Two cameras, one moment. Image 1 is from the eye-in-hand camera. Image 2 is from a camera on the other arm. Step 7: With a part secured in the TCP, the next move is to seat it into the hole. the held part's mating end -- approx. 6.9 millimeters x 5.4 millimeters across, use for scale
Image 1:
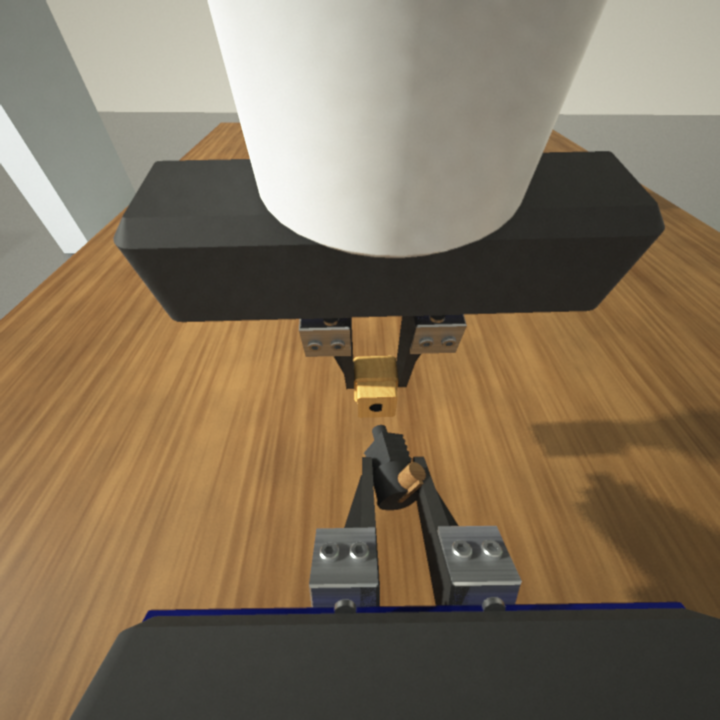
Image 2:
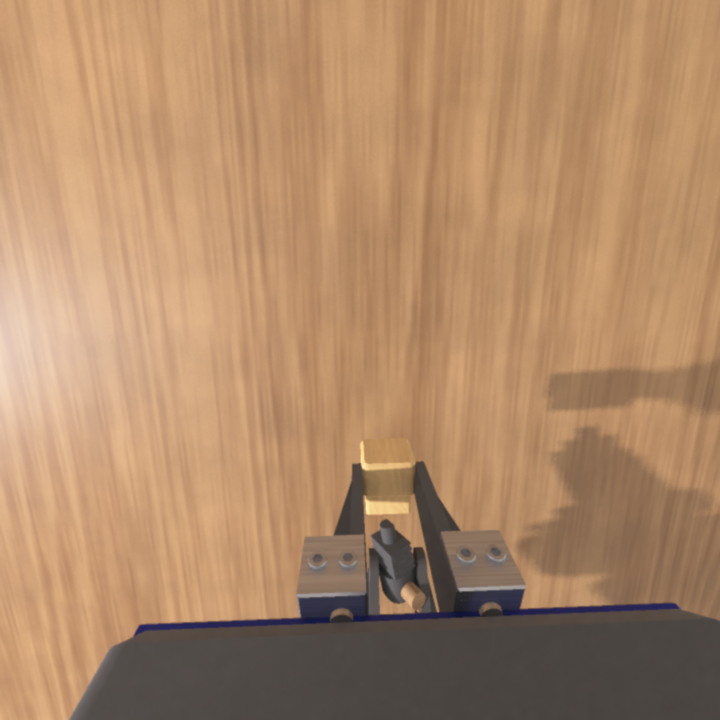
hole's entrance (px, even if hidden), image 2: [386, 498]
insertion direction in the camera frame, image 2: [-0.02, -0.96, -0.27]
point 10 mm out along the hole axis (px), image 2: [386, 518]

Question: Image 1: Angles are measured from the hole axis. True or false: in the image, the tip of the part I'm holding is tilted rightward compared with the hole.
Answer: False

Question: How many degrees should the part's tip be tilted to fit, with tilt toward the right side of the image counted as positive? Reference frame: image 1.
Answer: 10°
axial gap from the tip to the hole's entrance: 11.8 mm
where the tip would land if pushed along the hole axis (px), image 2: [387, 500]
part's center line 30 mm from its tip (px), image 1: [397, 493]
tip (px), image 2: [386, 523]

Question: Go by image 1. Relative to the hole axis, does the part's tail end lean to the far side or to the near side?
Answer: near side

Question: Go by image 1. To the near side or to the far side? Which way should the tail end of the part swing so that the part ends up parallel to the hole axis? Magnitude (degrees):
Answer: far side, 6°
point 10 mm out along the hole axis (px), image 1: [378, 426]
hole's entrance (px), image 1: [377, 407]
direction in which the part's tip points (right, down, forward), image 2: [-0.19, -0.97, -0.16]

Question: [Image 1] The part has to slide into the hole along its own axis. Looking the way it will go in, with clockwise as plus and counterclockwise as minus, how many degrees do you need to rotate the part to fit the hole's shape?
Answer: -29°
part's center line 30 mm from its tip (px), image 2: [398, 581]
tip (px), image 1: [379, 429]
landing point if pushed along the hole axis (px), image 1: [377, 406]

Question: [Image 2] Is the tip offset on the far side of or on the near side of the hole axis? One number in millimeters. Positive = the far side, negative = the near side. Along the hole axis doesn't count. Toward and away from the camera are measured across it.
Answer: -1.2

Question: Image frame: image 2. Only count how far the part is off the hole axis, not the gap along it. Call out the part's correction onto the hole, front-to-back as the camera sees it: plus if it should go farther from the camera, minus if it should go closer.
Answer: +1.2 mm
